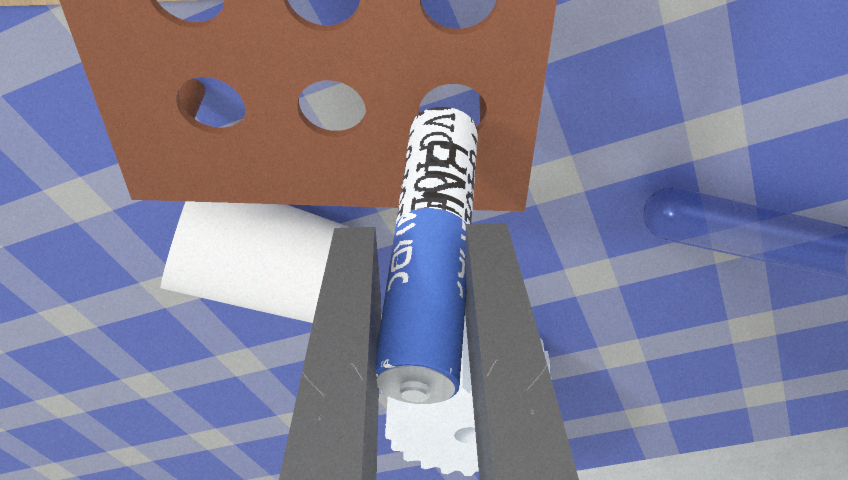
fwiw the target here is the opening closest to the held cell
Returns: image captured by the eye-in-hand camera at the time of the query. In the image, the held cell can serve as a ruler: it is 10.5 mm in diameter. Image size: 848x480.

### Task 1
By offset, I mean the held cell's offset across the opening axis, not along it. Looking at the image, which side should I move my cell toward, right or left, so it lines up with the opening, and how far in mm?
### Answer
Right, 1.3 mm

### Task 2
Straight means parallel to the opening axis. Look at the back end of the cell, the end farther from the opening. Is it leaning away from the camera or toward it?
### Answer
Away

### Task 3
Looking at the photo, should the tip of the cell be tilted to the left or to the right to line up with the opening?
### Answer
To the left.

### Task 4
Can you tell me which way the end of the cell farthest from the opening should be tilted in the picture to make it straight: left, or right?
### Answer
Right
